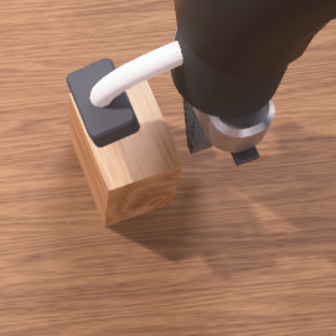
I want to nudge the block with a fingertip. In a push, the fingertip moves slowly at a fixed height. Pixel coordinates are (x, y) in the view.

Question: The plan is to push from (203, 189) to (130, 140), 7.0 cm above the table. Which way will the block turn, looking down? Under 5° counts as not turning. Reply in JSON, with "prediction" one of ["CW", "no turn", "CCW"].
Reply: {"prediction": "no turn"}
